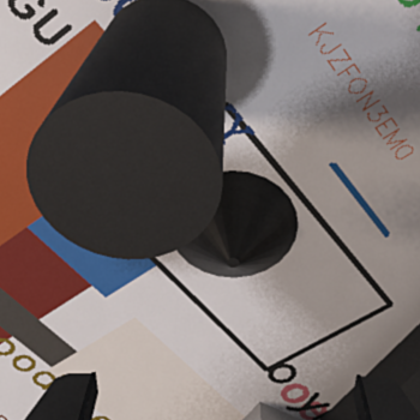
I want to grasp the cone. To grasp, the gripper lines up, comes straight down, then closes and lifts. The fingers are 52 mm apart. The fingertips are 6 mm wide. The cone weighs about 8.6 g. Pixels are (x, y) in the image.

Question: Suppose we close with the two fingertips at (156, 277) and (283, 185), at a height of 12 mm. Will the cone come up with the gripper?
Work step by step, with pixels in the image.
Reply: Way in: clear.
The fingers overlap it by 4 mm from their tips.
They meet a corner or a slope.
That's too steep for friction to hold.
Answer: No
